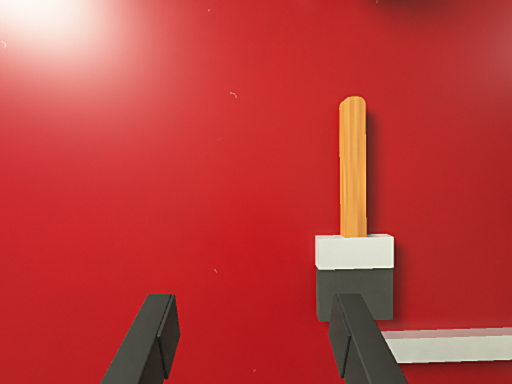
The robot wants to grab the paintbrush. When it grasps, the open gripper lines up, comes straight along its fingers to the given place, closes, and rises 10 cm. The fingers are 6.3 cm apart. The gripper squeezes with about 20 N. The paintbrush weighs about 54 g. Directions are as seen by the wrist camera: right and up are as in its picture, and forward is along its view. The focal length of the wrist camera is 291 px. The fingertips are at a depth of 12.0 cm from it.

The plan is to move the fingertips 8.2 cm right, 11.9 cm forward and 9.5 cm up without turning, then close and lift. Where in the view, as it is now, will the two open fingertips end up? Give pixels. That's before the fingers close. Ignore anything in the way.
(316, 137) and (393, 137)

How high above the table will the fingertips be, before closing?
1.1 cm

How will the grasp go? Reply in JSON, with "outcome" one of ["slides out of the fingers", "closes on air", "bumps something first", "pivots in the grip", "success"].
{"outcome": "success"}

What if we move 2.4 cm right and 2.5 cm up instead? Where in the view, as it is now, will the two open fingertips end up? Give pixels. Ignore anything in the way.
(236, 254) and (388, 253)

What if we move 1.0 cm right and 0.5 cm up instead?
(203, 303) and (355, 303)

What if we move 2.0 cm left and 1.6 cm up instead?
(129, 275) and (282, 274)

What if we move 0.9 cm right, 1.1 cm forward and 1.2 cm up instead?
(204, 278) and (343, 278)

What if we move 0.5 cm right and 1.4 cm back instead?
(182, 330) and (354, 330)

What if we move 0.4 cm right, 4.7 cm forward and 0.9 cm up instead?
(206, 265) and (316, 265)

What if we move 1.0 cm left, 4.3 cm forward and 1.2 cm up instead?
(180, 261) and (292, 261)
